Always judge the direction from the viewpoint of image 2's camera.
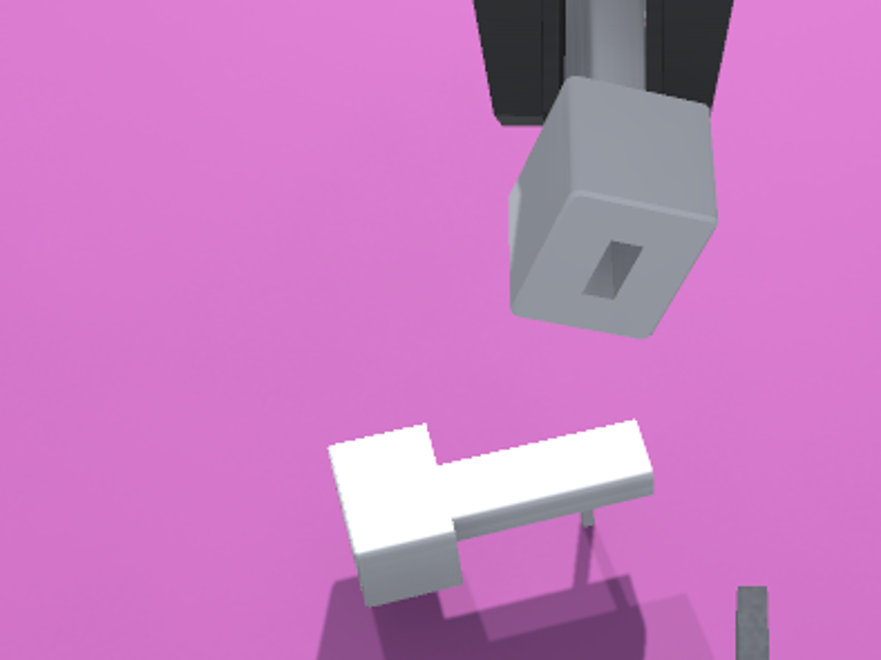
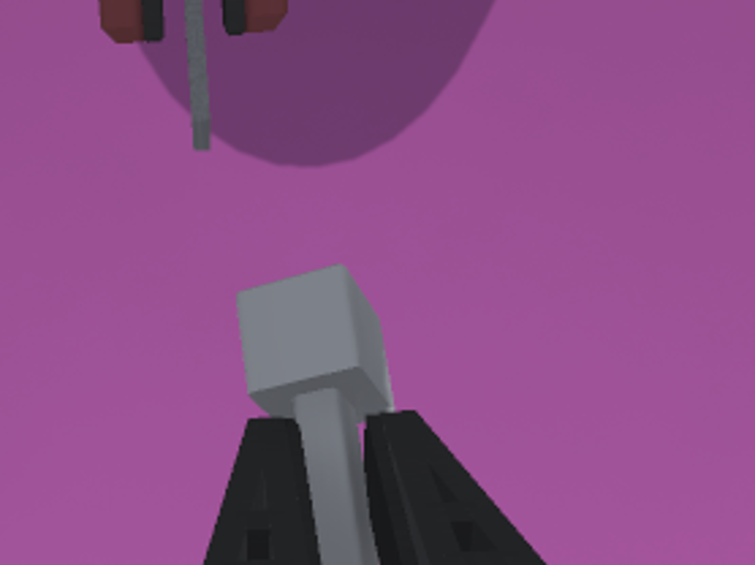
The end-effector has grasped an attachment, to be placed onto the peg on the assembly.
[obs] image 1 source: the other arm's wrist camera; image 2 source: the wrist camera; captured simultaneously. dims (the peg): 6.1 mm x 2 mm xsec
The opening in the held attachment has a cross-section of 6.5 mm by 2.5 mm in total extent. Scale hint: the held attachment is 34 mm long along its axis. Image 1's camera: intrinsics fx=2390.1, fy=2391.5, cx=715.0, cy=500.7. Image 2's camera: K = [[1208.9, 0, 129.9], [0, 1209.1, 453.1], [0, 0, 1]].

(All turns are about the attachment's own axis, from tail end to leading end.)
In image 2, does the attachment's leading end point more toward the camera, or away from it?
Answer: away
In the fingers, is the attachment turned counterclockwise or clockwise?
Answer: counterclockwise
